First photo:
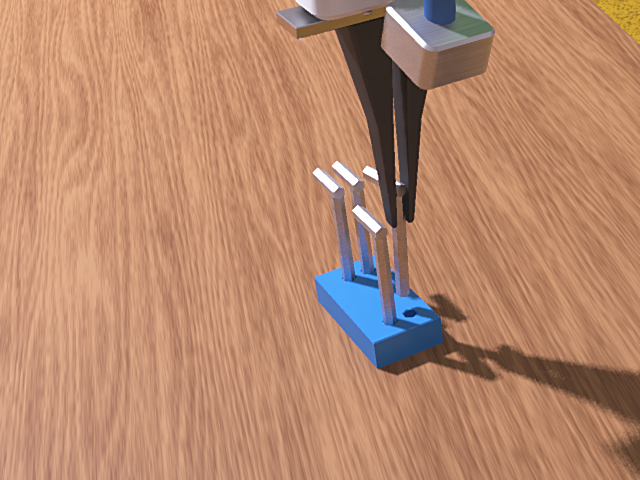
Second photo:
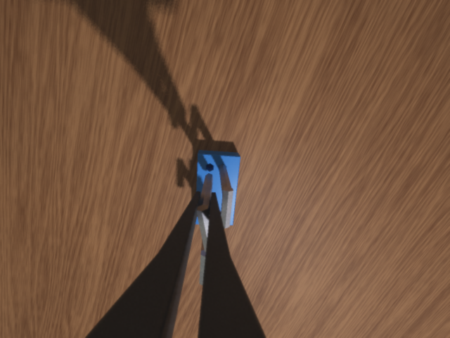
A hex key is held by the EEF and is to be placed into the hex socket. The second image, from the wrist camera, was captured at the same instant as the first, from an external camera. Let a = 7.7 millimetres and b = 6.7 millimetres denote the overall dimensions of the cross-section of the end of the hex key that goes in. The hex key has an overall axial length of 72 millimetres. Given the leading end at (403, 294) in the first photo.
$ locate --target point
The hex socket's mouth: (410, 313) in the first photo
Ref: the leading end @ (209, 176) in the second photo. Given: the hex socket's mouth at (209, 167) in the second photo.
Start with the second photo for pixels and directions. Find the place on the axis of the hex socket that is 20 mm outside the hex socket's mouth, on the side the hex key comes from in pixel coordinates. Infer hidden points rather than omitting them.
(209, 174)
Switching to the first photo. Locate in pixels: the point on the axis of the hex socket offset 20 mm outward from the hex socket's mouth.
(406, 283)
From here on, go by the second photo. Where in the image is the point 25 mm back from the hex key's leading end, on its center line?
(207, 186)
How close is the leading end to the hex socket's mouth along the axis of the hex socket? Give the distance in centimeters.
0.93 cm
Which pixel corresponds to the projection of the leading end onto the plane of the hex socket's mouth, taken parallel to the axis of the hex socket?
(209, 173)
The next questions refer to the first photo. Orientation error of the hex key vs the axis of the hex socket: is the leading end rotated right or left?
Left
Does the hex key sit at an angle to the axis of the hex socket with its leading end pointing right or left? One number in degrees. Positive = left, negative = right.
+3
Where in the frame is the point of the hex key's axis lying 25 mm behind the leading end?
(400, 256)
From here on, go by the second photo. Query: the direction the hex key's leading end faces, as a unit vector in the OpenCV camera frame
[-0.04, -0.27, 0.96]
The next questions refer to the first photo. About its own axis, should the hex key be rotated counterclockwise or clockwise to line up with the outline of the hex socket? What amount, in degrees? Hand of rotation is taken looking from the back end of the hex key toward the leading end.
Hard to tell from this view: somewhere between 29° clockwise and 0°. A closer look or another angle would help.
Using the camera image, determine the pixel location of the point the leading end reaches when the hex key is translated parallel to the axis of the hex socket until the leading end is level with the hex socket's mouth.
(404, 307)
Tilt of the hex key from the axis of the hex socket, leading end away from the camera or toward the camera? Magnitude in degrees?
Away, 1°
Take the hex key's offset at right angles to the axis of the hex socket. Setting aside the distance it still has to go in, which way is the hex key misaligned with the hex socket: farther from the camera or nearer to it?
Farther
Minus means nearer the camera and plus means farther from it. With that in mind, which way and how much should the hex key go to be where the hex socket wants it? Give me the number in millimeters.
-5.8 mm
